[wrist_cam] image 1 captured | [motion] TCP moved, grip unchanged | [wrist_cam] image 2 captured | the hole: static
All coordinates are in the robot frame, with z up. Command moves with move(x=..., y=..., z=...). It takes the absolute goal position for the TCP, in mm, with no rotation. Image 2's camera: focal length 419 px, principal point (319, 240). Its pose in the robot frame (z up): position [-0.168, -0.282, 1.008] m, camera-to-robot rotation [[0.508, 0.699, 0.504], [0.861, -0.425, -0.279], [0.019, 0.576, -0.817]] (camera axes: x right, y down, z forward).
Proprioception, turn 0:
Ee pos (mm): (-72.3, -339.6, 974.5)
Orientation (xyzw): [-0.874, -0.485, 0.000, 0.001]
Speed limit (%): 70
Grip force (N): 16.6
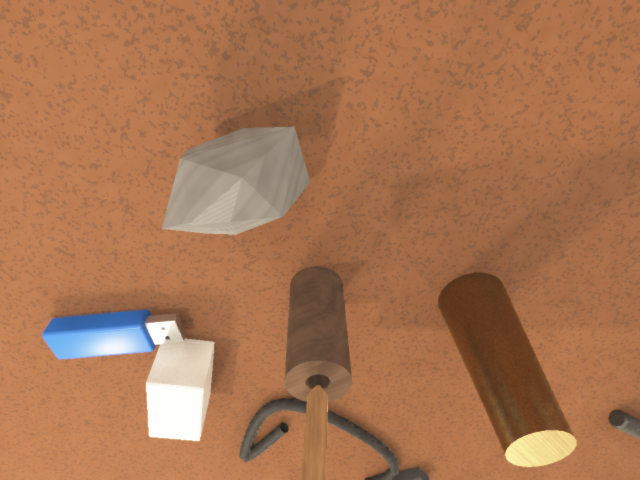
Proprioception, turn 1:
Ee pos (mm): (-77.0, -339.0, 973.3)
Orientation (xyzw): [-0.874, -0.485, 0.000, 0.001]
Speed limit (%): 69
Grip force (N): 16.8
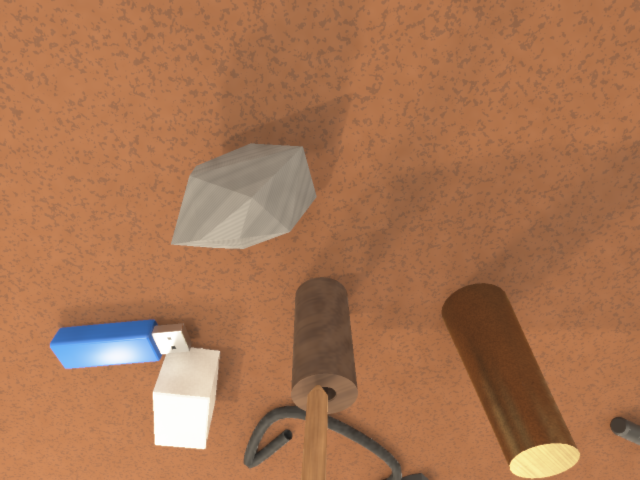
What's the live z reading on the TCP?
973.3

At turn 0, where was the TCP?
(-72.3, -339.6, 974.5)

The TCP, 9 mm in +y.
move(x=-77.0, y=-330.0, z=973.3)
